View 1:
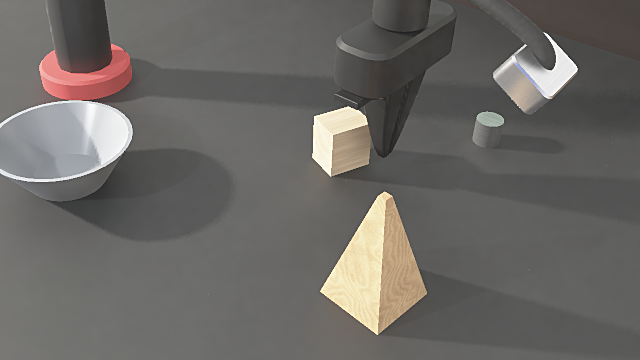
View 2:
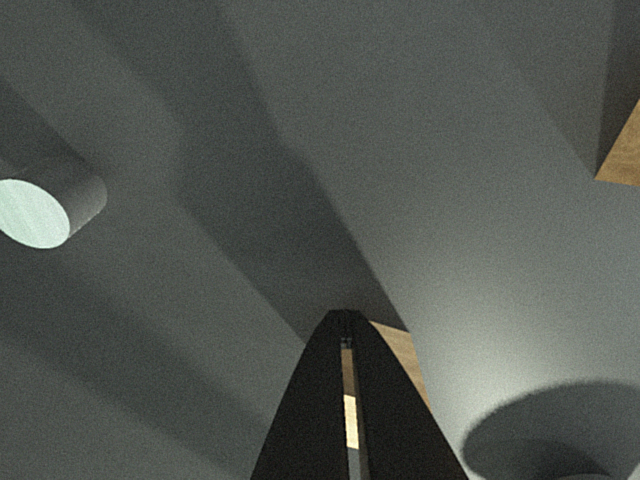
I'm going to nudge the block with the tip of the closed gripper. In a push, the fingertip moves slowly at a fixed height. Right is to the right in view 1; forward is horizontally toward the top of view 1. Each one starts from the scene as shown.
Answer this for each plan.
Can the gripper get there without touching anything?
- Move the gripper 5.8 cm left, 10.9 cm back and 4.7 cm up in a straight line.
Yes.
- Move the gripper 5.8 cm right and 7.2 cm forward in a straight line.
Yes.
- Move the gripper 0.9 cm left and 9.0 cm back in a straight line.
Yes.
